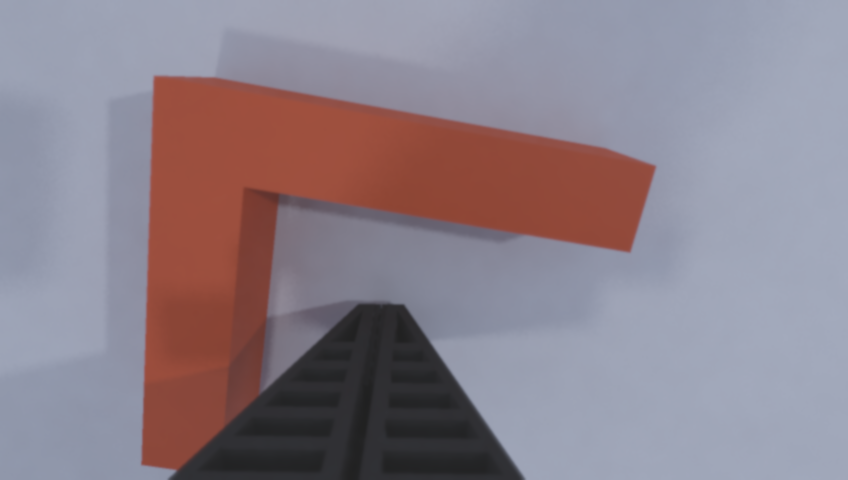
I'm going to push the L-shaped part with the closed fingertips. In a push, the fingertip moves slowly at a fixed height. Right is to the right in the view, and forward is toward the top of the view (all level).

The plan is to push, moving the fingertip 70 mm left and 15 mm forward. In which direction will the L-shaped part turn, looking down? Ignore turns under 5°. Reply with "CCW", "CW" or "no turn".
CW

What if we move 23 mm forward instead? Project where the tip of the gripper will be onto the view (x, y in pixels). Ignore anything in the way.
(379, 246)
